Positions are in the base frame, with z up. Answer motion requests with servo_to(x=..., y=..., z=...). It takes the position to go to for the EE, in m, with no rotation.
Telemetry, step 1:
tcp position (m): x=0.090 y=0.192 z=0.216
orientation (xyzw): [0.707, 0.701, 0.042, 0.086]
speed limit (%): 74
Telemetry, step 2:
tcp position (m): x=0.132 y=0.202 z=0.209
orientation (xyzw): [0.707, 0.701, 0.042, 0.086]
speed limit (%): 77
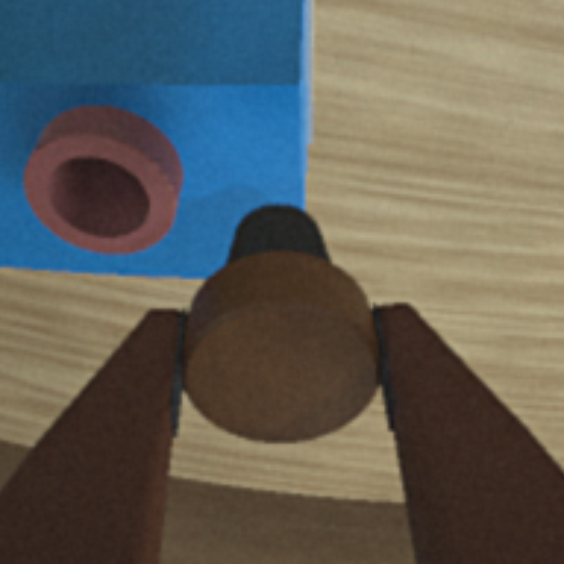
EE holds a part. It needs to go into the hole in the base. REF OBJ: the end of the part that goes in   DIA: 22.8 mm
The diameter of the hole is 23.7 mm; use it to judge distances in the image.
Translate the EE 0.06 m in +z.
servo_to(x=0.132, y=0.202, z=0.269)
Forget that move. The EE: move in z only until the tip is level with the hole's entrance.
servo_to(x=0.132, y=0.202, z=0.197)
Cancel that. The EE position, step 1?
x=0.090 y=0.192 z=0.216
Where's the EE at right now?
x=0.132 y=0.202 z=0.209
